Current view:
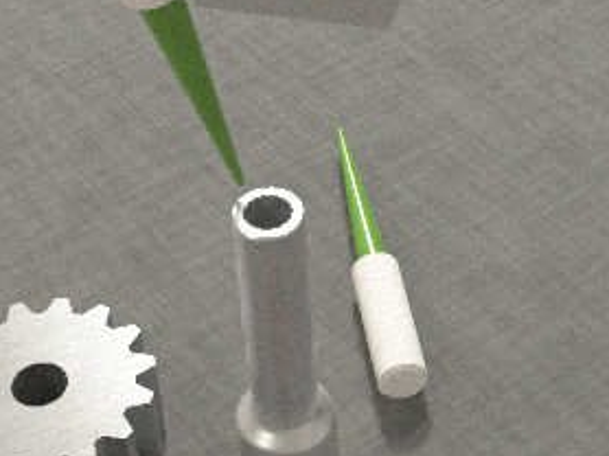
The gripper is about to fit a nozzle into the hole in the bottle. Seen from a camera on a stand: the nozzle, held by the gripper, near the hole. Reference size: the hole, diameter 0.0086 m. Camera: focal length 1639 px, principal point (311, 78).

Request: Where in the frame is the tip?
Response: (240, 183)
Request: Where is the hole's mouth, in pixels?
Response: (267, 212)
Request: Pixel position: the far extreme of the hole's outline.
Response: (266, 194)
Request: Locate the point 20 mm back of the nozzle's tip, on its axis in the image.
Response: (208, 109)
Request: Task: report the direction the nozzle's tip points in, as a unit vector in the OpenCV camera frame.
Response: [0.23, 0.64, 0.73]
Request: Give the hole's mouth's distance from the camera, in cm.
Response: 27.6 cm
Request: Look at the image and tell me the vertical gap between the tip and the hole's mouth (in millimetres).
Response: 1.8 mm
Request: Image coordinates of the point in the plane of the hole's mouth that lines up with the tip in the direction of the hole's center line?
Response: (241, 190)
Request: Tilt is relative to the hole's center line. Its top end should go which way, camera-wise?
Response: Away from the camera.
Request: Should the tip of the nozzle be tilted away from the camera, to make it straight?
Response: No
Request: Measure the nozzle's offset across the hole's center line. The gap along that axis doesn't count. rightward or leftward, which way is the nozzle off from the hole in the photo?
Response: leftward
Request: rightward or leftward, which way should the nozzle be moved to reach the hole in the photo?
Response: rightward
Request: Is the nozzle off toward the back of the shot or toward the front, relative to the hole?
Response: Toward the back
